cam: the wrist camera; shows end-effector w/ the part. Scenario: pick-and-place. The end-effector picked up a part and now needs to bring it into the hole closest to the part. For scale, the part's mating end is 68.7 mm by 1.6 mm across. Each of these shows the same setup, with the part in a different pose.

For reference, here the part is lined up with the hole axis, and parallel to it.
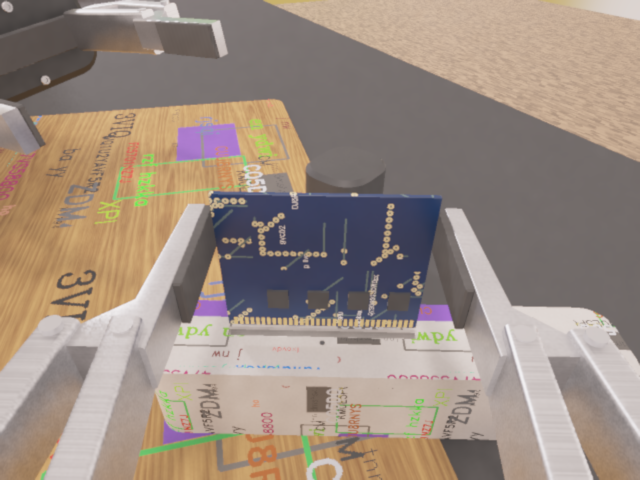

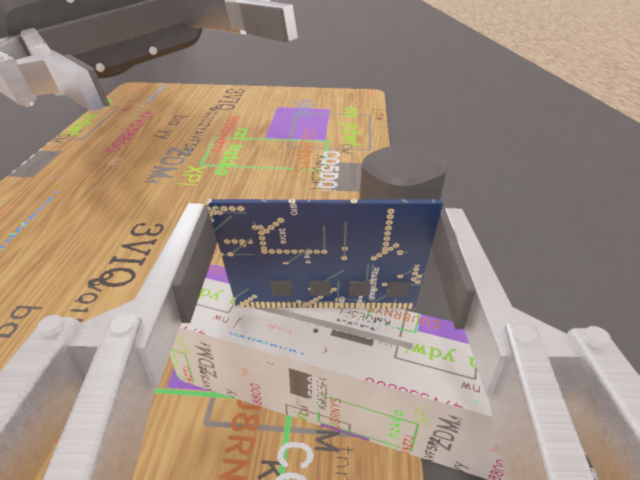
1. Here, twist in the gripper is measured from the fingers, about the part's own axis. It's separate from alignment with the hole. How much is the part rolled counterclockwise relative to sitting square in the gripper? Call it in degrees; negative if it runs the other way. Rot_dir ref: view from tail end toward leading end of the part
0
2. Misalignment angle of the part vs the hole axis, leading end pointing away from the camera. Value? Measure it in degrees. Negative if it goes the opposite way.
10
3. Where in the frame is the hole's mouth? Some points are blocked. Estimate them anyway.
x=320, y=321
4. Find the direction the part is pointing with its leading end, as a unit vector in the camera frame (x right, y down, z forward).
[0.01, 0.66, 0.75]

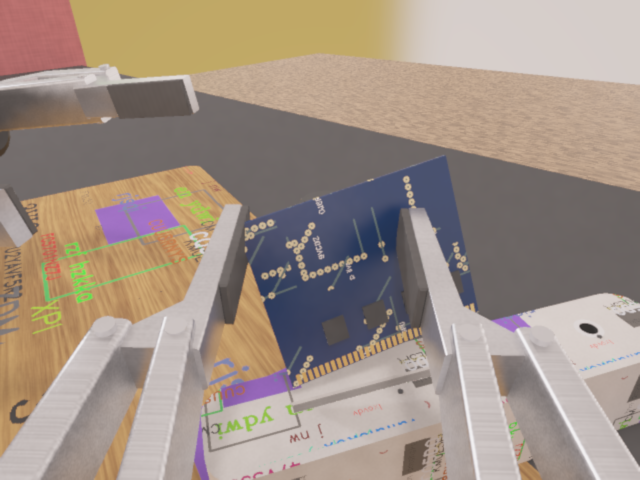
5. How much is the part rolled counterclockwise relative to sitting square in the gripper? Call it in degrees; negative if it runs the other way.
16
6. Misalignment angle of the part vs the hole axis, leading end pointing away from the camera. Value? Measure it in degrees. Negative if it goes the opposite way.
-11
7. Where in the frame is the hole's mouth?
x=393, y=380
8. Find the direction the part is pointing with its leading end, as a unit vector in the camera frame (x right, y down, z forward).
[0.28, 0.92, 0.26]

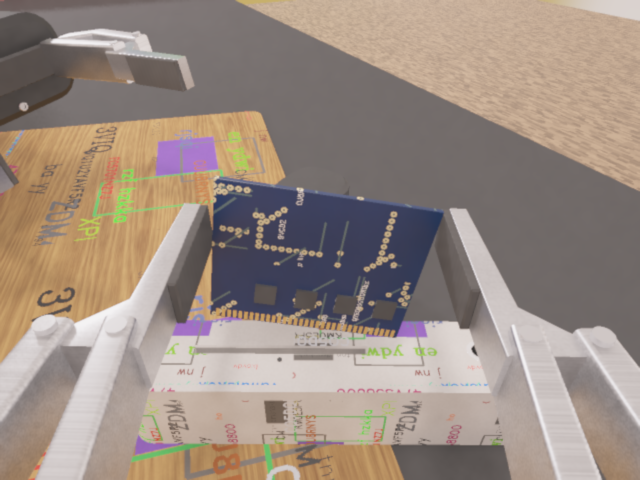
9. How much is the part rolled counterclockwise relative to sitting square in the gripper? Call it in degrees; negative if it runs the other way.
0
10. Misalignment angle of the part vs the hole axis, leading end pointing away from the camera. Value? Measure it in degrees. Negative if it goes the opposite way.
-1
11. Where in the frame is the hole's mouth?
x=280, y=349
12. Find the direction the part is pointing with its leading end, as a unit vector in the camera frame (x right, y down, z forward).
[-0.16, 0.80, 0.58]

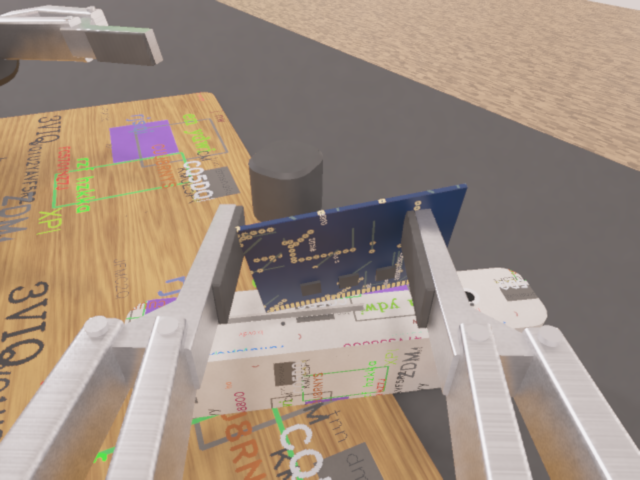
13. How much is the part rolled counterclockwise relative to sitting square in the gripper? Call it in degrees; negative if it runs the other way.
12
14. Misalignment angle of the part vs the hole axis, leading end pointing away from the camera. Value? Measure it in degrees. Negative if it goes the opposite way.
17
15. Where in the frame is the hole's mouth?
x=282, y=314
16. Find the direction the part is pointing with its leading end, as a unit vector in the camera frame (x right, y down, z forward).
[0.06, 0.55, 0.83]

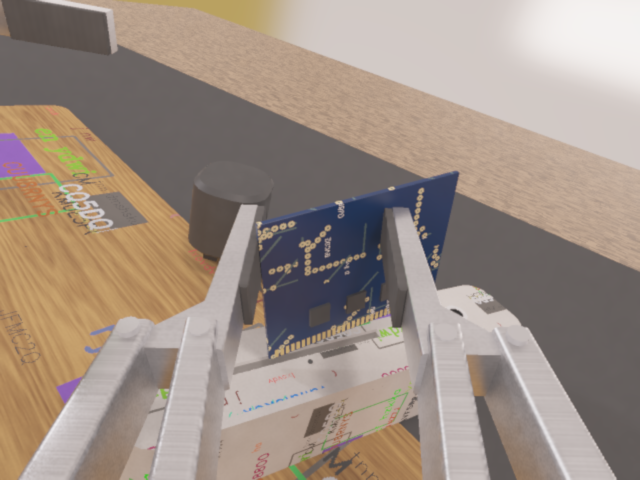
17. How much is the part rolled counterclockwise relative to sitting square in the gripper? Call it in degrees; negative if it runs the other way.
28
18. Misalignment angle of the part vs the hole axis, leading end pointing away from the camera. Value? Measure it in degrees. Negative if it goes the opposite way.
9
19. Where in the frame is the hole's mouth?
x=303, y=351
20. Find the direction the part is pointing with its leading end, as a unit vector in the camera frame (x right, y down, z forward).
[-0.01, 0.80, 0.60]
